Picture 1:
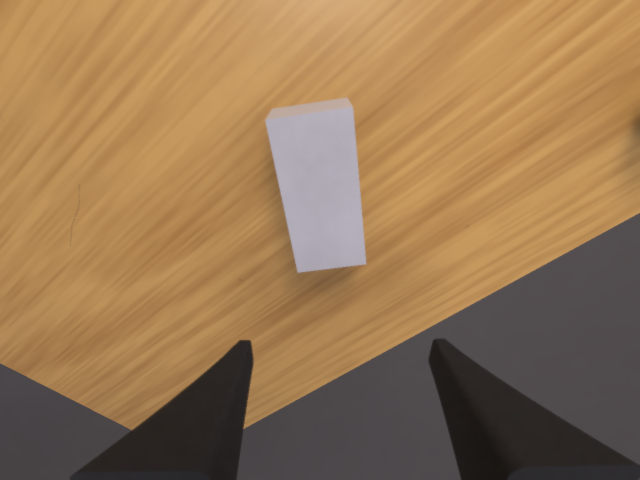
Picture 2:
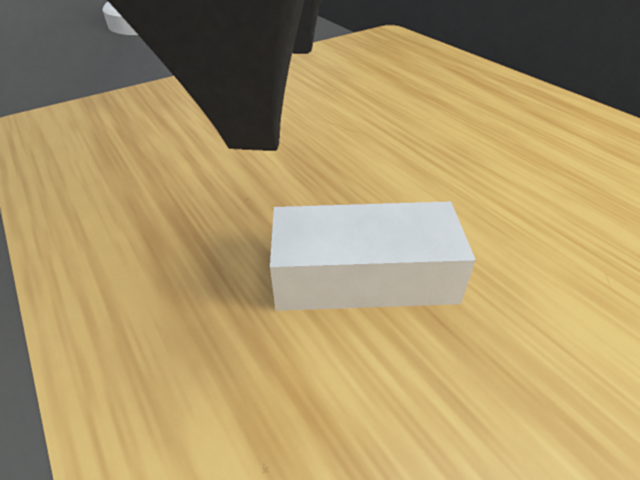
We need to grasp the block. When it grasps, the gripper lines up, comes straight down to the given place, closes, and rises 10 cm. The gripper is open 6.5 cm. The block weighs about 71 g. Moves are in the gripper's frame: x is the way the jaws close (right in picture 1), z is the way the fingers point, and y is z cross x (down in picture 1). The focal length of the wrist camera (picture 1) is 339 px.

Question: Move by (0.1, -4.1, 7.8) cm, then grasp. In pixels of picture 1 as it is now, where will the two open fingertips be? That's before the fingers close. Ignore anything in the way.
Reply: (270, 171) and (400, 171)

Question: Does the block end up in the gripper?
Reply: Yes.

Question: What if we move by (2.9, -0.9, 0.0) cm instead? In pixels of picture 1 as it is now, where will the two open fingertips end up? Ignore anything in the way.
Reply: (334, 332) and (517, 331)

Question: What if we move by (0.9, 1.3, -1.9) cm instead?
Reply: (275, 423) and (468, 421)

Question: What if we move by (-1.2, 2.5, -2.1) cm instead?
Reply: (213, 449) and (400, 447)

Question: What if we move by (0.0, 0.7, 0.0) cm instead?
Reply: (254, 364) and (427, 363)
